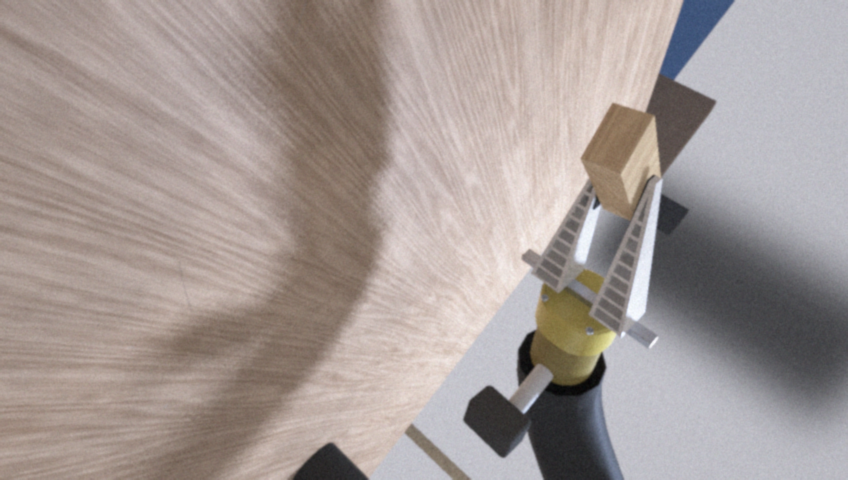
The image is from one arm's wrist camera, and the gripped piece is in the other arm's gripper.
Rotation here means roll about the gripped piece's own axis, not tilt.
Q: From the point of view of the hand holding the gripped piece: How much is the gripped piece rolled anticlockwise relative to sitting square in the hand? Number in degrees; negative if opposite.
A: -6.7

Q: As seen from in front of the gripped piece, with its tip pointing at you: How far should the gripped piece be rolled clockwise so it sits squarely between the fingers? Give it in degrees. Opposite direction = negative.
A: +6.7

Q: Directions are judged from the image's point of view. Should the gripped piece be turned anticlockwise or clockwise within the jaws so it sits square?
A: Clockwise

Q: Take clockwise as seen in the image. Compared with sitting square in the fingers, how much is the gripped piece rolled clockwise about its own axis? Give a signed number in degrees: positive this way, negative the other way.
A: -6.7
